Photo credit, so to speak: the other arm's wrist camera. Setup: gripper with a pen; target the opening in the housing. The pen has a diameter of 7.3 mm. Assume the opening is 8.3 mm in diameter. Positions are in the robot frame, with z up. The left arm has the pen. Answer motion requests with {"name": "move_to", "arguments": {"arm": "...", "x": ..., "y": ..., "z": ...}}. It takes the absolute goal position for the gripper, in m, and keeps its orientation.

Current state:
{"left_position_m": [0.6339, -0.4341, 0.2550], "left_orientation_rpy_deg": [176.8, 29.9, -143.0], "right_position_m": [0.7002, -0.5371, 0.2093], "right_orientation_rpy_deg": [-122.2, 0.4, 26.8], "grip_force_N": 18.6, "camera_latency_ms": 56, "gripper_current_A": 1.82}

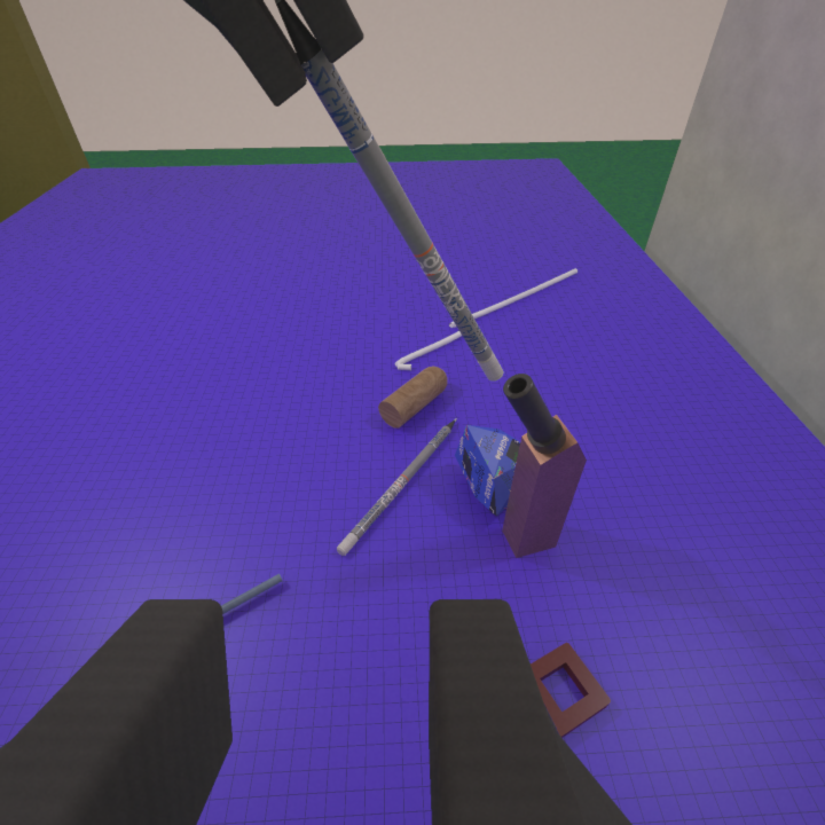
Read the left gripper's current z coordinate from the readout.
0.2550 m
